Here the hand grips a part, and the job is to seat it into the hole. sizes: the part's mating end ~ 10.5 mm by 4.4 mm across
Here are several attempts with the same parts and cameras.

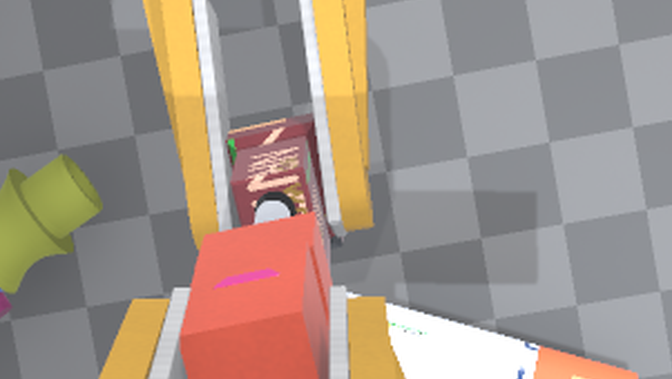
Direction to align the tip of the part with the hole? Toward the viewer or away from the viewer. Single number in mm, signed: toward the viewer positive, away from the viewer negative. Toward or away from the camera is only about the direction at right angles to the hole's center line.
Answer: 0

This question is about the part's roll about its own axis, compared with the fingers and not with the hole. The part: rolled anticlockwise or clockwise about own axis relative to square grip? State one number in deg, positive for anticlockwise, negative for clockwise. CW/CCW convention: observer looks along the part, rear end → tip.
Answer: 12

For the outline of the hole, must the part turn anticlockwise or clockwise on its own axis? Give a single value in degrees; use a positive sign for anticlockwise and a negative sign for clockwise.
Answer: 0

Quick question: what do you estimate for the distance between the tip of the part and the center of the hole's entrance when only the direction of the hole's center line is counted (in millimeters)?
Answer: 2 mm

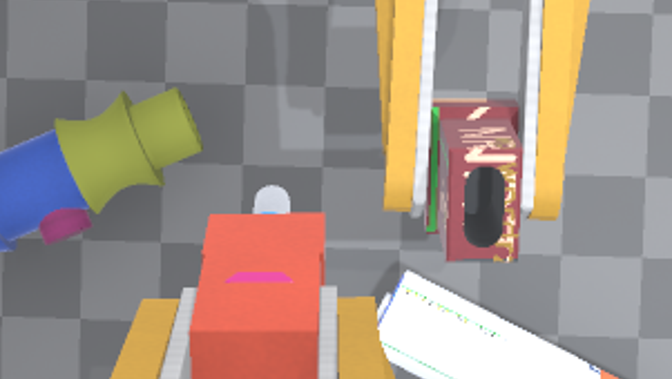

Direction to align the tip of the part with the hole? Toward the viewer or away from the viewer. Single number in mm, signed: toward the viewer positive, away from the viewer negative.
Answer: -3

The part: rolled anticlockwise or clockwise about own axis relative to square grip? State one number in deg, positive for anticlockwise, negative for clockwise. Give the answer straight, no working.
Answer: 0

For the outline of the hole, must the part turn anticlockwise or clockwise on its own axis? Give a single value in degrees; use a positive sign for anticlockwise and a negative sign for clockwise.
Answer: 0

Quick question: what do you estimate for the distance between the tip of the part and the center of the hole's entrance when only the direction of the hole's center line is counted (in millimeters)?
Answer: 7 mm

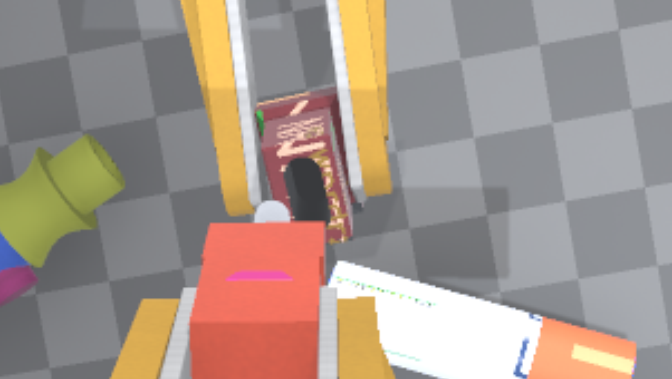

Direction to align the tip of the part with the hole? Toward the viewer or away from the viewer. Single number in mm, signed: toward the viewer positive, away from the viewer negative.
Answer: 1

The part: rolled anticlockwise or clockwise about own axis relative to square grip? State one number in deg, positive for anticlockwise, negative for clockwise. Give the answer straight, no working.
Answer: 0

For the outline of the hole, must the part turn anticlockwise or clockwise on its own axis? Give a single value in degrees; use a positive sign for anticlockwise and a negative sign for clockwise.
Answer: 12

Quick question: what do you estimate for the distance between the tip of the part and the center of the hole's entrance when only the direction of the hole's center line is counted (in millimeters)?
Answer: 18 mm

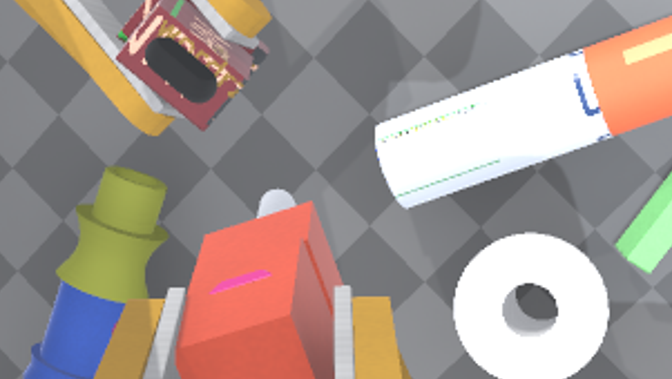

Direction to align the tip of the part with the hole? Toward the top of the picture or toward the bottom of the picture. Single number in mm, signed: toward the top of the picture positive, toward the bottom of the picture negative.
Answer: 16

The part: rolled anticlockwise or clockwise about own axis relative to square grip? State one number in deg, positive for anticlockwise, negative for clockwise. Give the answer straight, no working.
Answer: 19

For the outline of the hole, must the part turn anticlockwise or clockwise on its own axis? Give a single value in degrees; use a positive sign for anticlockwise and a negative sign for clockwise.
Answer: 30

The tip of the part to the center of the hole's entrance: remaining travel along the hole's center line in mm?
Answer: Unclear when looking along the axis: probably 14 to 36 mm. A look from the side would help.

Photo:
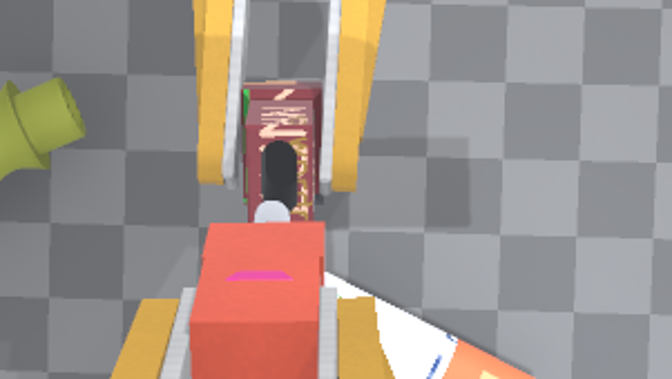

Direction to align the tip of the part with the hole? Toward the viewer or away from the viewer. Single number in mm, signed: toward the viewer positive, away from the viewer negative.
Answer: 0

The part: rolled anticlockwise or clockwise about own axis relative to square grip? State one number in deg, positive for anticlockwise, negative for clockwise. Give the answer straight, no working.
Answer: 0

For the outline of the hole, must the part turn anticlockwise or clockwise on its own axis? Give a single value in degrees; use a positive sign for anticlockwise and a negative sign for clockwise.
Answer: 0

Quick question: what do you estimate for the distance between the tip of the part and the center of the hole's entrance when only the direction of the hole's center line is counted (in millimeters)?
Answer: 29 mm

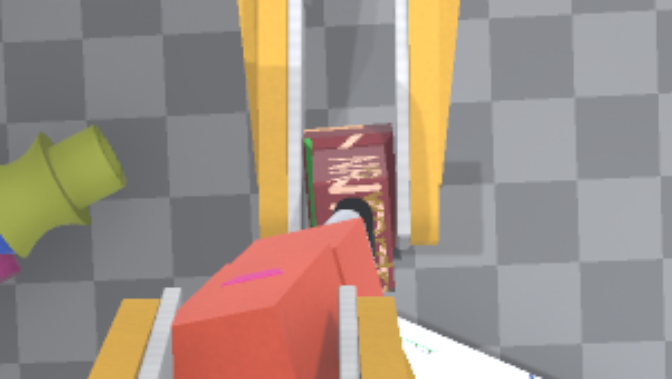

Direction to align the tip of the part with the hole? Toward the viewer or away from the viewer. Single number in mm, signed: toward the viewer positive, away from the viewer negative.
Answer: 0

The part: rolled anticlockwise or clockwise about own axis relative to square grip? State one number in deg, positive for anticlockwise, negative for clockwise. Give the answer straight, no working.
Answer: 16

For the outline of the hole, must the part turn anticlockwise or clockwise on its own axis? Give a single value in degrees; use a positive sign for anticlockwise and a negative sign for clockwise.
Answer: -12

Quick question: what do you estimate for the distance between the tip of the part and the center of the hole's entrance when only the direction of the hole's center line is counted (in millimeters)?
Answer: 3 mm

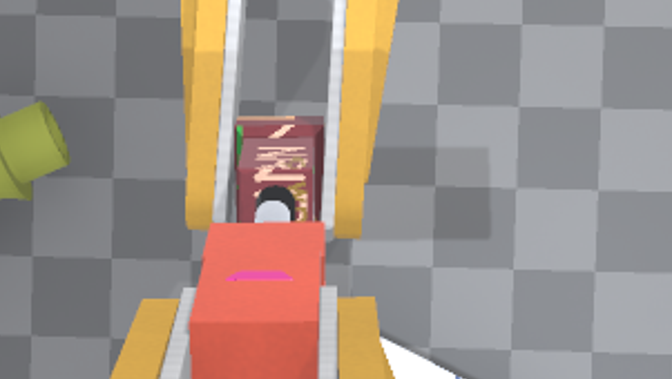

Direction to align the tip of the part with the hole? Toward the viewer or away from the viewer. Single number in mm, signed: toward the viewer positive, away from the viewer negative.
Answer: 0

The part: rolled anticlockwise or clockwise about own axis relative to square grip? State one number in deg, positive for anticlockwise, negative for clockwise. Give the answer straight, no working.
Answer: 0

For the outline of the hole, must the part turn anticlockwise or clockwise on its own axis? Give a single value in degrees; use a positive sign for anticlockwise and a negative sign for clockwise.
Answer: 0

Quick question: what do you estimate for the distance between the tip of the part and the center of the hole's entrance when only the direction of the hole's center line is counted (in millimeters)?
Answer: 5 mm

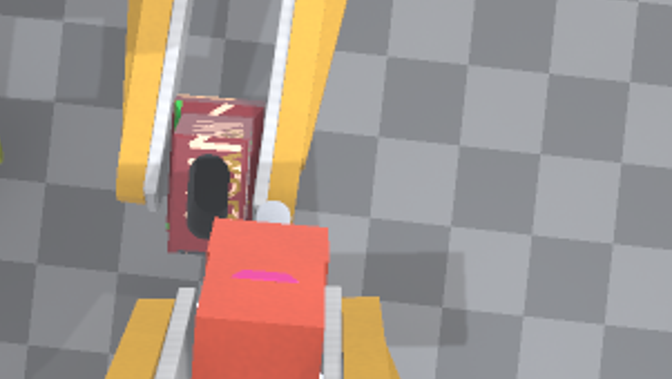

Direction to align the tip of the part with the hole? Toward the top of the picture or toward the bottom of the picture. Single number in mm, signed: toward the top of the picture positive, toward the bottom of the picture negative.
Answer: 5

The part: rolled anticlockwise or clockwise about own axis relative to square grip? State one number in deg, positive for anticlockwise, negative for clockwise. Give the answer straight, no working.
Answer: -6

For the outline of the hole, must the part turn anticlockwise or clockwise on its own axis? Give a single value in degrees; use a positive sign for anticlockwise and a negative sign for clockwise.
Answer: 1

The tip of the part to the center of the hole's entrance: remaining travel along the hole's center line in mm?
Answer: Unclear when looking along the axis: probably 0 to 17 mm. A look from the side would help.
